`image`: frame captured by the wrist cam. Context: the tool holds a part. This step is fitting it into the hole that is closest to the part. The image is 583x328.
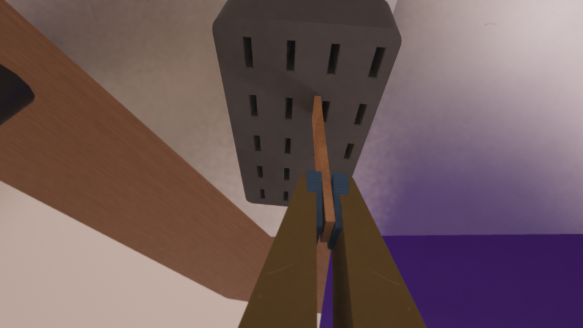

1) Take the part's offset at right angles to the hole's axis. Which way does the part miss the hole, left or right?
left
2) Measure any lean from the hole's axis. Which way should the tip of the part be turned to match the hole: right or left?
Right
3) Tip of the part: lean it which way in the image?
Right
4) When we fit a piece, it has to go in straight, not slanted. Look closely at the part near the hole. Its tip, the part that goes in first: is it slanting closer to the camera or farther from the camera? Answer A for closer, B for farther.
B
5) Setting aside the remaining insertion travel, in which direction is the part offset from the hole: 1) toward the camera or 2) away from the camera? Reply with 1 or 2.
1
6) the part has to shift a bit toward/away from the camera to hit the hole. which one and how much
away, 6.1 mm
